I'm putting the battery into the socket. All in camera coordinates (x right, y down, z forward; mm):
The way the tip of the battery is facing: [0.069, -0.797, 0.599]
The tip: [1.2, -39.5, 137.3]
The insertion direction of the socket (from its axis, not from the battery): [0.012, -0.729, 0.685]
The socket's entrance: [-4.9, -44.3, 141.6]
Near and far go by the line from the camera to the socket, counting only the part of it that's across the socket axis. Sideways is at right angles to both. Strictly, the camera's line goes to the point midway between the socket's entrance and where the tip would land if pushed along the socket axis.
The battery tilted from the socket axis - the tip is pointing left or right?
right
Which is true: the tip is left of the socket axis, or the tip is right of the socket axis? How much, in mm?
right, 6 mm
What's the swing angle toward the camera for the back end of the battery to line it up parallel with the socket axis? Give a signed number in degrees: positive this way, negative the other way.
6
